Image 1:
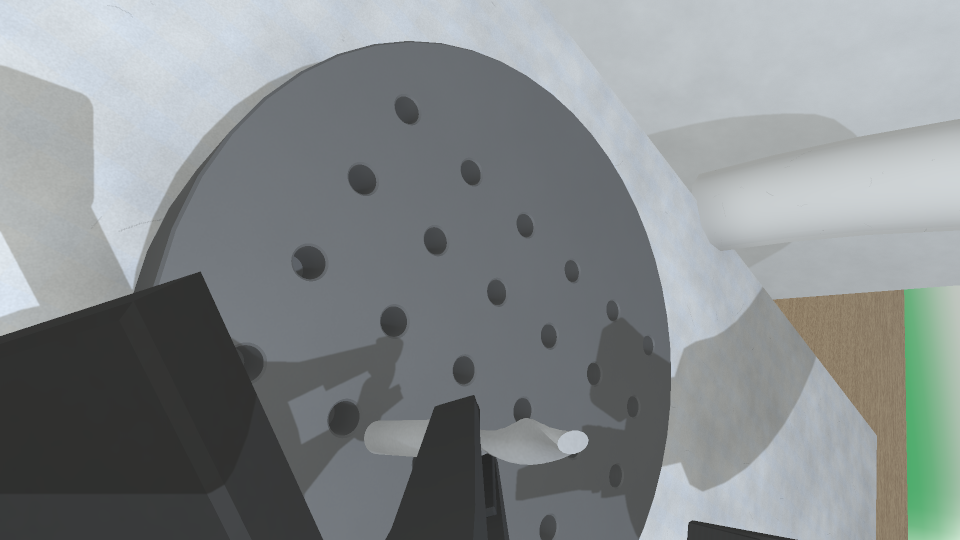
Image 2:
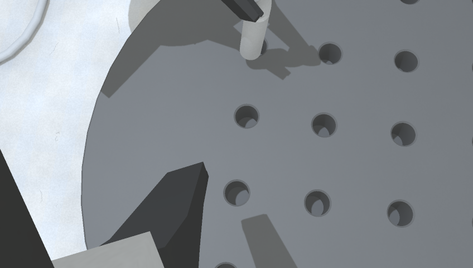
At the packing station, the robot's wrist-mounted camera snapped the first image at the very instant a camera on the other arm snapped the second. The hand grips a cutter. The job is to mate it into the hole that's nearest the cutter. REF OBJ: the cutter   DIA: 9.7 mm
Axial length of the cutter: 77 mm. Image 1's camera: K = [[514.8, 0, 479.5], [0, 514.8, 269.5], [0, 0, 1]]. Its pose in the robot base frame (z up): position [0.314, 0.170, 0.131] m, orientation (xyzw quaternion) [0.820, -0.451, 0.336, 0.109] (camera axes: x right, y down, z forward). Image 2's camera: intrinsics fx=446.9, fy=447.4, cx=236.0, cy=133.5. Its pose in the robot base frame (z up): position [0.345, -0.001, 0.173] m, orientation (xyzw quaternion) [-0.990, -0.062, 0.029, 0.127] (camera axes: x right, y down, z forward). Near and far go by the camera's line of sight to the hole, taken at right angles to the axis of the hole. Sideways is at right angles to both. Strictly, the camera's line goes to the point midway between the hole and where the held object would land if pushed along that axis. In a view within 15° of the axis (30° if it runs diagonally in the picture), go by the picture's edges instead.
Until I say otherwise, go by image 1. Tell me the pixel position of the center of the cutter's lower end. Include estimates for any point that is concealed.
(376, 437)
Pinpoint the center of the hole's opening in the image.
(345, 418)
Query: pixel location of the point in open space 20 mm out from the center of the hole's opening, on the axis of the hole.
(377, 424)
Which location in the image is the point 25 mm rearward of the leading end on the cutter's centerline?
(423, 438)
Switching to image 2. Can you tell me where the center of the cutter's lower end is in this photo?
(250, 51)
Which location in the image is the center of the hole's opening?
(255, 45)
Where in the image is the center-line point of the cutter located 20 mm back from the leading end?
(254, 28)
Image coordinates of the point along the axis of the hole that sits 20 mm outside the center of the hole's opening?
(255, 25)
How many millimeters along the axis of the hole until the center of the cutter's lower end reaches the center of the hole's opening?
10 mm
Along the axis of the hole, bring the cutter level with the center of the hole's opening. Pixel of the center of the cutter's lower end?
(250, 60)
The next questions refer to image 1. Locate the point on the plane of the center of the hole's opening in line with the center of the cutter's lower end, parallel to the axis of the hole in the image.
(361, 433)
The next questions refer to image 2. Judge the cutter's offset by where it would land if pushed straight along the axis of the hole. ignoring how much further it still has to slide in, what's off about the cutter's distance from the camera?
it's too close
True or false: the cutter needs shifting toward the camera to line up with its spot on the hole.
False
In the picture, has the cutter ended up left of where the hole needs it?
Yes
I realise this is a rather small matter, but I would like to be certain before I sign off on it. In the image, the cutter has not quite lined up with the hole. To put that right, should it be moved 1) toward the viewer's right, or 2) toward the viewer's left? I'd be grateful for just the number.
1
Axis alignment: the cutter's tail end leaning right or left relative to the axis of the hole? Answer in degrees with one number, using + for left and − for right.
-6
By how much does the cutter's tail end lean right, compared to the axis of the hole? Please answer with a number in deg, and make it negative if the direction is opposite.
6
